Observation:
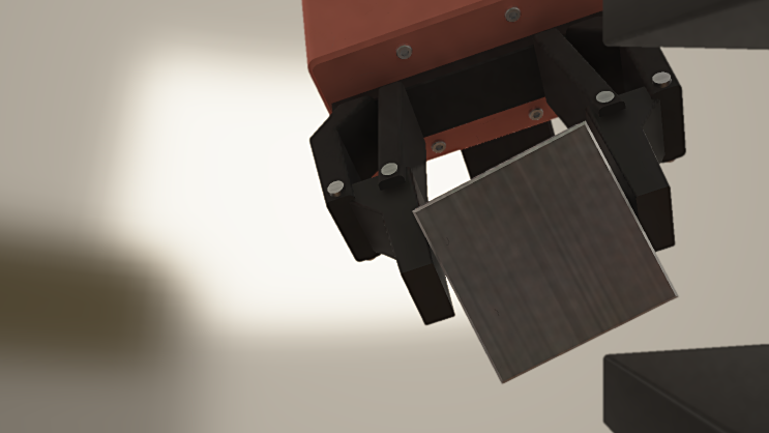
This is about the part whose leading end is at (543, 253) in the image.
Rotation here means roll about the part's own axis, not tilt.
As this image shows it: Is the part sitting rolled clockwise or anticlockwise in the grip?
anticlockwise
